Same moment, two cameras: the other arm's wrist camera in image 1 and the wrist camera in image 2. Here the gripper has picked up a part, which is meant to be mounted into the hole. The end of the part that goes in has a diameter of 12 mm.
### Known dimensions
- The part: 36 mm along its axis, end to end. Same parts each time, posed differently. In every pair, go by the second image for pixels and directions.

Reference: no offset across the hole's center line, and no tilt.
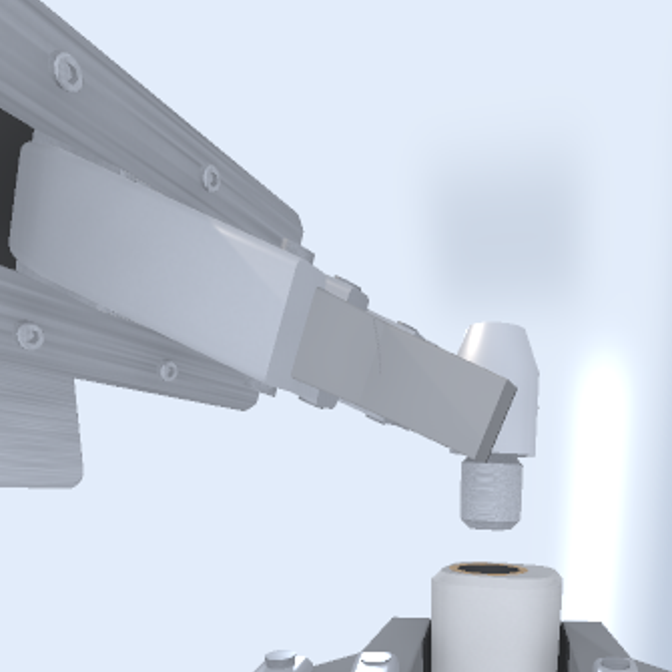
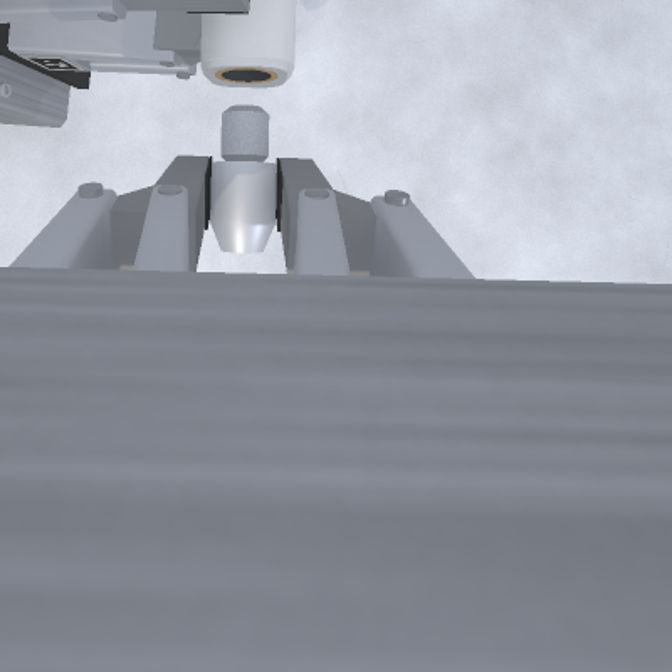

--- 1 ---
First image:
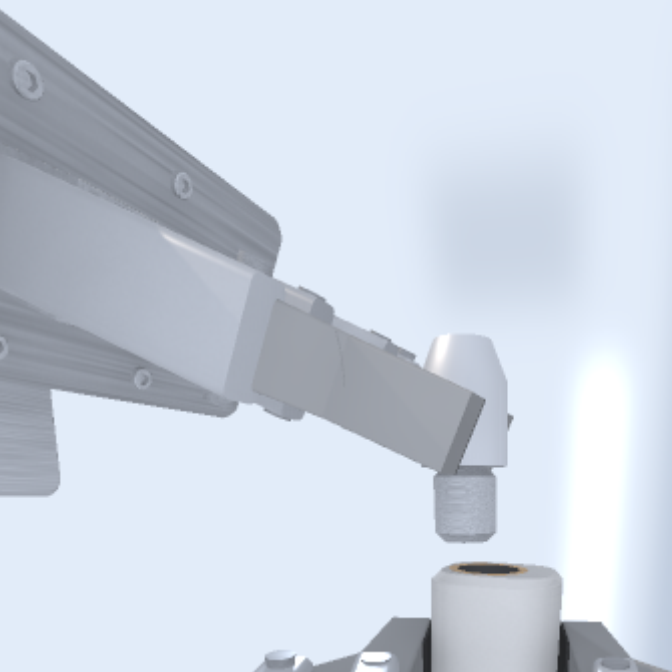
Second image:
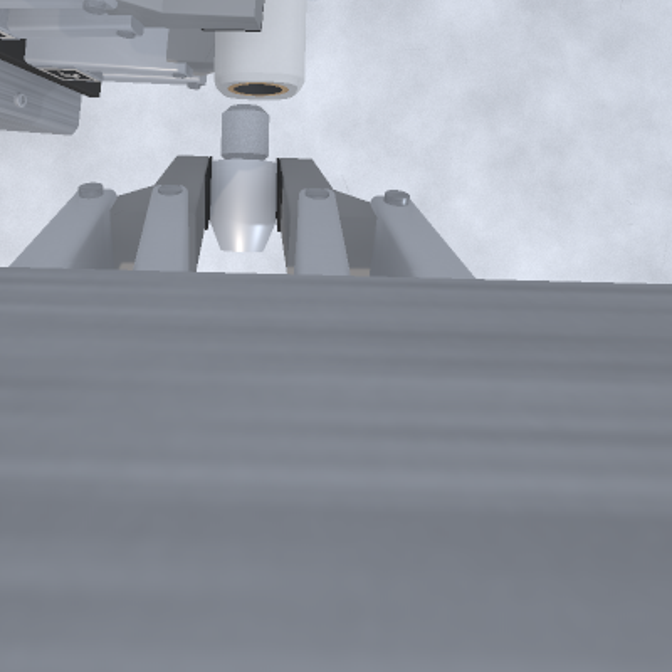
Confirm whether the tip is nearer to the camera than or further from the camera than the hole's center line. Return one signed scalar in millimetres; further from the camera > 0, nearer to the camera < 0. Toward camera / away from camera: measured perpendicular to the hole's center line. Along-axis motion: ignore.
-4.1
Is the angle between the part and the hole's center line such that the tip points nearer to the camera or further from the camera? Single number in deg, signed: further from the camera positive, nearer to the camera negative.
2
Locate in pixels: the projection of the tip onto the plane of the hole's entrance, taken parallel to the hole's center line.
(246,85)

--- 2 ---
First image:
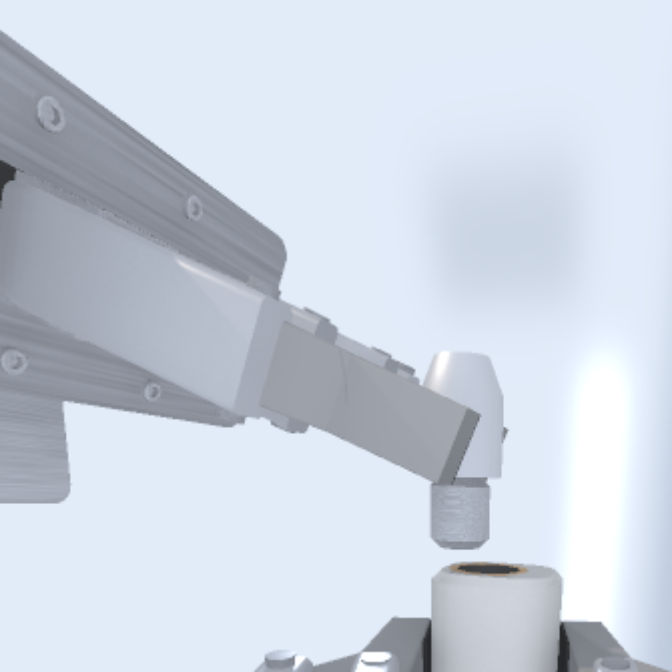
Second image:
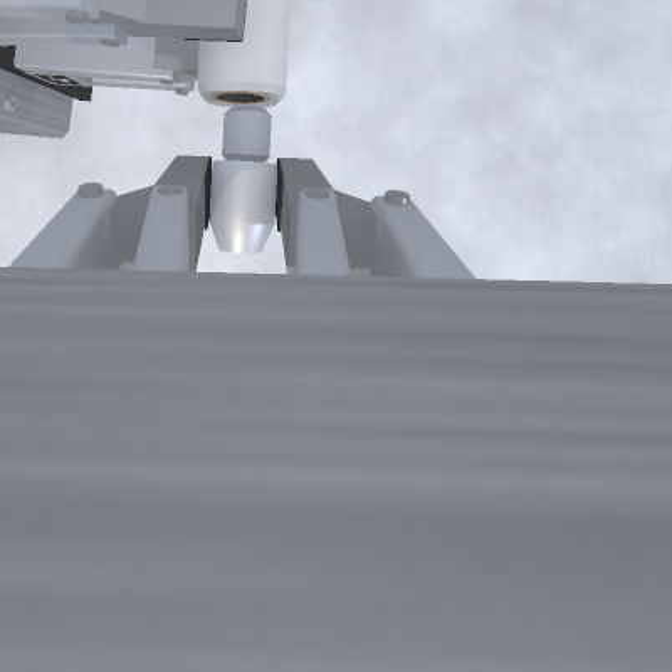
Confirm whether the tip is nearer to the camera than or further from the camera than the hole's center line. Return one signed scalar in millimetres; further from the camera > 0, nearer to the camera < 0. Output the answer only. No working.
-6.8
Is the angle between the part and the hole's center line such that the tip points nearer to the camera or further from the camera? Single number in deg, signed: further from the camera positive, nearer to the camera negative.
0
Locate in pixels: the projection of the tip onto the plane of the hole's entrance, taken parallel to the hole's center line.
(248,92)

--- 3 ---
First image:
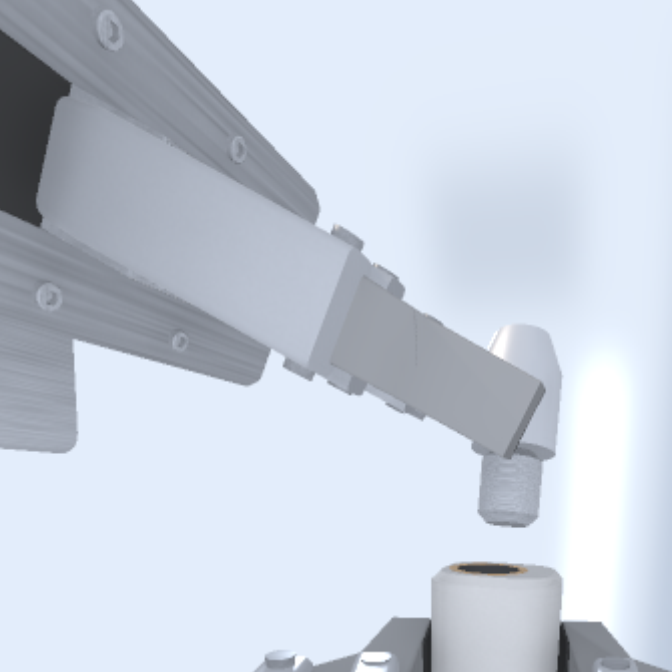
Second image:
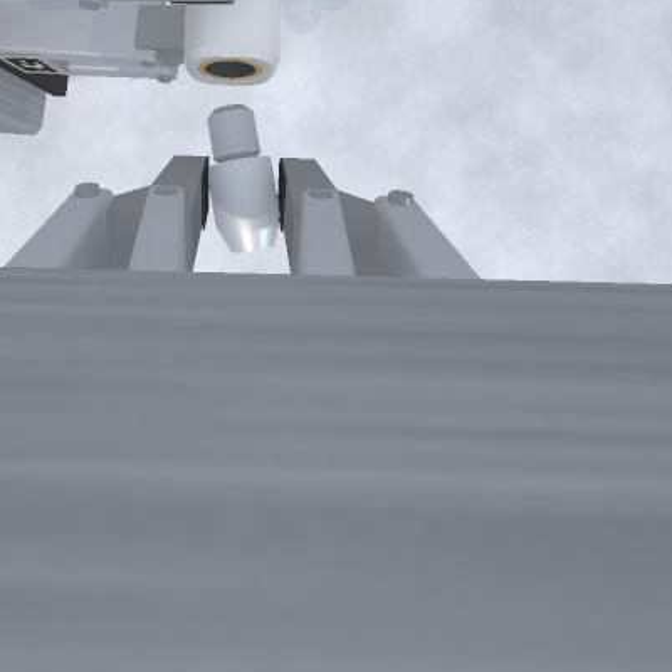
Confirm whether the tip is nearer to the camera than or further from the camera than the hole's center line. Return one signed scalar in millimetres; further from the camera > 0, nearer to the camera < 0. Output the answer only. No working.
3.4
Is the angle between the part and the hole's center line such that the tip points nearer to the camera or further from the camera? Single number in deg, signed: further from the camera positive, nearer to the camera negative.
-1
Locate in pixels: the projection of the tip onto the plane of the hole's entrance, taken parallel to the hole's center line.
(230,74)
